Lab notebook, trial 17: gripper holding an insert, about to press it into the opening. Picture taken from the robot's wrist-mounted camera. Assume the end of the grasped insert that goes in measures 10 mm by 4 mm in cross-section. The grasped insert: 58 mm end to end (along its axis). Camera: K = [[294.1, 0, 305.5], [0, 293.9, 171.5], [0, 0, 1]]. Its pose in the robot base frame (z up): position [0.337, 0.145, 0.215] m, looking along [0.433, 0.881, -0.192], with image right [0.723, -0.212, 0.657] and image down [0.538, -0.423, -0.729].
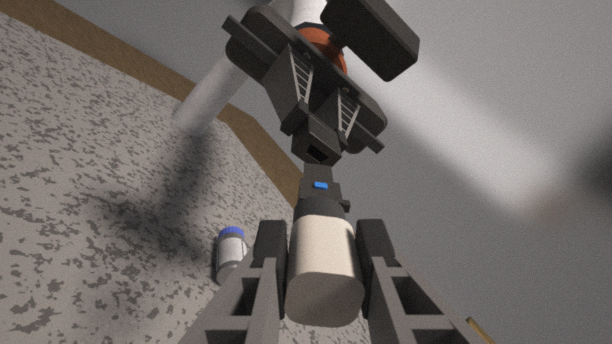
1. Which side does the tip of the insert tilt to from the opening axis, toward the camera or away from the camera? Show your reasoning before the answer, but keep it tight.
If it were straight, the insert would be seen about 31° from end-on
It's seen about 26° from end-on
Its back end leans 31 - 26 = 5° toward the camera, so its tip points away from the camera
Answer: away

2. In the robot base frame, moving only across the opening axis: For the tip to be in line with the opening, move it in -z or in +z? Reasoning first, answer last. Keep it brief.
Move right ≈ 0.3 mm, along [0.67, -0.22, 0.71]
Move away from the camera ≈ 2.1 mm, along [0.74, 0.09, -0.67]
z: 0.3 × 0.71 + 2.1 × -0.67 = -1.2 mm
Answer: -z

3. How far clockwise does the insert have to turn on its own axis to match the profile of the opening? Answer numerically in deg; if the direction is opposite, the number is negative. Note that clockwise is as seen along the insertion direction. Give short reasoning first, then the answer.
Across its tip, its midline runs from (304, 167) to (329, 170)
Matched to the opening, that would run from (306, 161) to (326, 176)
So it's rolled about 32° counterclockwise
Answer: +32

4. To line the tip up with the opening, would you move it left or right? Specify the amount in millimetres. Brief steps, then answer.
Tip at (316, 169), opening at (316, 154)
Gap along the axis ≈ 15.1 mm
Pushed straight in, it lands at (315, 150)
Its miss has a component of 0.8 px left
Scale that way ≈ 2.42 px/mm
Offset = 0.8 / 2.42 = 0.3 mm
Answer: right, 0.3 mm

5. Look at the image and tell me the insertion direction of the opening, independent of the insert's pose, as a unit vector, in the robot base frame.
[0.08, 0.97, 0.22]

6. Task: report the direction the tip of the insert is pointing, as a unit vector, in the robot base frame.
[0.15, 0.98, 0.16]

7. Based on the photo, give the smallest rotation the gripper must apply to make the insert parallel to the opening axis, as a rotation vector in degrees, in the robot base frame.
[3, -1, 4]

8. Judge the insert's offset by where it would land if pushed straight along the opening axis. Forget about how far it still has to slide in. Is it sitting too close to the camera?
Yes

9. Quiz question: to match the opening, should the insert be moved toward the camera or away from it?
Away from it
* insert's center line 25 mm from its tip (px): (318, 206)
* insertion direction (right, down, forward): [0.00, -0.53, 0.85]
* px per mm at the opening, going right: 2.4
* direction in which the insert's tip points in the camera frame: [0.01, -0.44, 0.90]
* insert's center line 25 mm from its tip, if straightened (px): (319, 212)
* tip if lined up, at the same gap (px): (317, 173)
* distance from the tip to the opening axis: 2.1 mm
